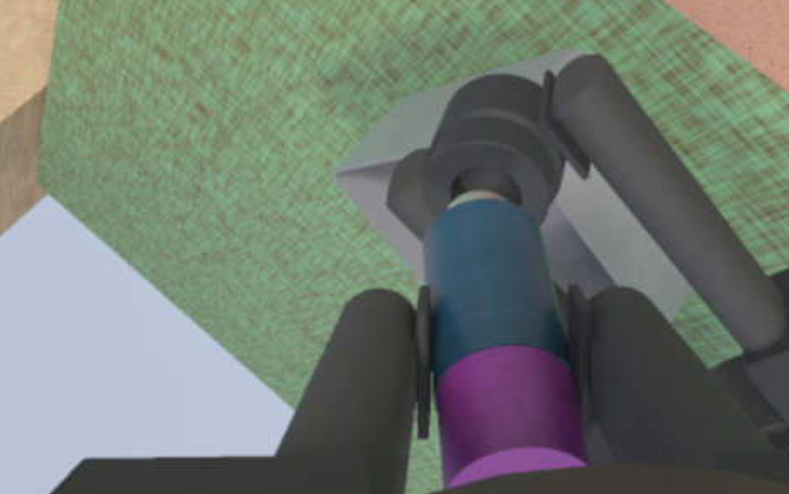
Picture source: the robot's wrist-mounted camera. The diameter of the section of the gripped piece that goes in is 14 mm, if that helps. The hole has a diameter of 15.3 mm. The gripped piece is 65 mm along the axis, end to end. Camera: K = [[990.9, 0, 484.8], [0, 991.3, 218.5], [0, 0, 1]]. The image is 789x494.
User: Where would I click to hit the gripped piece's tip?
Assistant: [478, 217]
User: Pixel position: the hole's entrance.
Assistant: [485, 196]
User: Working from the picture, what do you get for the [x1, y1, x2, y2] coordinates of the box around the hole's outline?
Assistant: [450, 165, 522, 226]
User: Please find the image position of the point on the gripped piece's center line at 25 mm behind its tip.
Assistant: [491, 306]
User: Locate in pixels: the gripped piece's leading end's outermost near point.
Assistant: [486, 190]
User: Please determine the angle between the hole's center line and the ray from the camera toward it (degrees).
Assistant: 35
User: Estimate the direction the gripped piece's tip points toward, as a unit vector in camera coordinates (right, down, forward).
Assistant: [-0.10, -0.62, 0.78]
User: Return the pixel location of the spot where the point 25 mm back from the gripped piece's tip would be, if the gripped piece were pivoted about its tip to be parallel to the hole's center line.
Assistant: [453, 299]
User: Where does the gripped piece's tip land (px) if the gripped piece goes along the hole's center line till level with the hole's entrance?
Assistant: [490, 179]
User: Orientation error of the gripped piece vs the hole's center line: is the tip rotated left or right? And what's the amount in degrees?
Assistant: 16° left
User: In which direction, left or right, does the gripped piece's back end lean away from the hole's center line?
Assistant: Right
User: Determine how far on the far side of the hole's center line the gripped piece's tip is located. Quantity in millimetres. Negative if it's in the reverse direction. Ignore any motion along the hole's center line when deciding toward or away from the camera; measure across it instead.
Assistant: -4.6
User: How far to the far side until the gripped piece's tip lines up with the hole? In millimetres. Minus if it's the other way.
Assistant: 4.6
